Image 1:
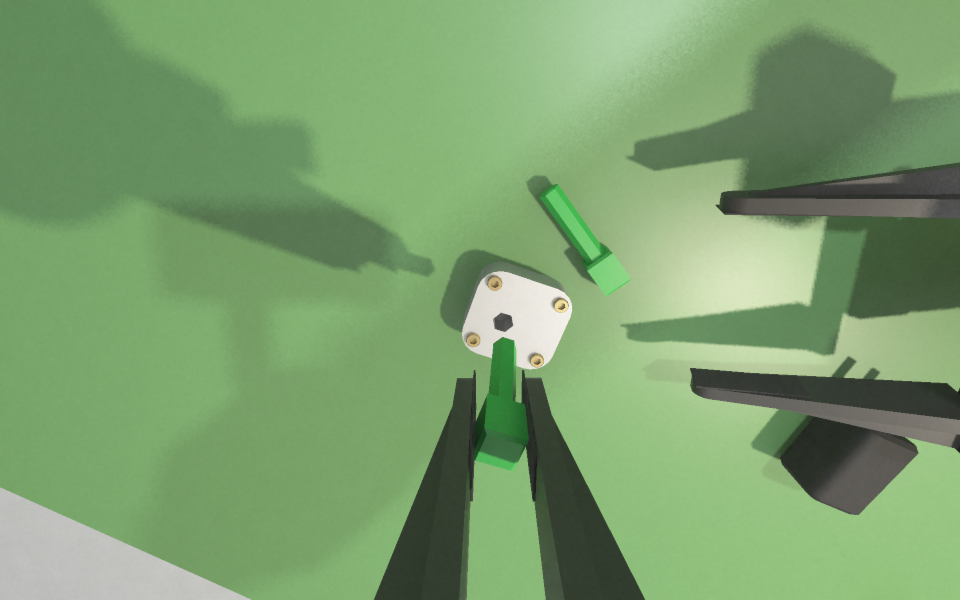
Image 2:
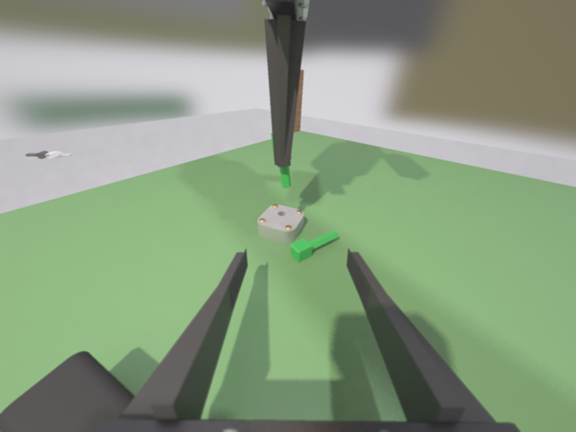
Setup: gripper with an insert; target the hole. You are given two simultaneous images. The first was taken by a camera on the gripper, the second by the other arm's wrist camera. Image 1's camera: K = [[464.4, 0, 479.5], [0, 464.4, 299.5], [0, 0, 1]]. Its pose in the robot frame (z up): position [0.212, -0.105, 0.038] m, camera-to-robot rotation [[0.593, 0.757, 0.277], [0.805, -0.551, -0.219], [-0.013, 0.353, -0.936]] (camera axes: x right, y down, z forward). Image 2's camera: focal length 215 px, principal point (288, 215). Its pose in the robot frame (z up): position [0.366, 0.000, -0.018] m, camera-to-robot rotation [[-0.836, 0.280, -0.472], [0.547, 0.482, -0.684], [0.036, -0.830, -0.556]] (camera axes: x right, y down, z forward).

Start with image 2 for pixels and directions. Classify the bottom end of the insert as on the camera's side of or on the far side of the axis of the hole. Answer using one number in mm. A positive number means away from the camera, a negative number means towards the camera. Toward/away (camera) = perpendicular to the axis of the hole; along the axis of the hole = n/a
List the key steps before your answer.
Image 2: tip at (286, 186), hole at (281, 213)
Image 1: tip at (504, 345), hole at (503, 322)
Let g be the gap along the axis, d the offset away from image 2's camera, and s the offset to the right in image 2
s ≈ 3.6 mm
In image 2 it looks 23.4 mm out along the axis: 0.84 g + 0.55 d - 0.01 s = 23.4
In image 1 it looks 0.0 mm across the axis (right is positive): -1.0 d + 0.04 s = 0.0
Solving: g = 27.8 mm, d = 0.1 mm
So: 0.1
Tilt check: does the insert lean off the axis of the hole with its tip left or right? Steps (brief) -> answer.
Tip at (286, 186)
10 mm back along its center line: (285, 175)
If it were straight, that would be at (286, 176)
The difference has a component of 1.6 px left
At about 1.18 px/mm, that's 1.6 / 1.18 = 1.4 mm
Its tail end leans asin(1.4 / 10) = 8° that way, so its tip points right
So: right
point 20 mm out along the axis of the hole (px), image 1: (504, 344)
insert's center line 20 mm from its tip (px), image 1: (502, 384)
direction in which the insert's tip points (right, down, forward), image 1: [0.08, -0.48, 0.87]
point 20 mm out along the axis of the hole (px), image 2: (282, 194)
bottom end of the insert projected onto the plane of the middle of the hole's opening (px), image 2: (285, 213)
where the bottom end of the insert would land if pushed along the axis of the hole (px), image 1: (502, 314)
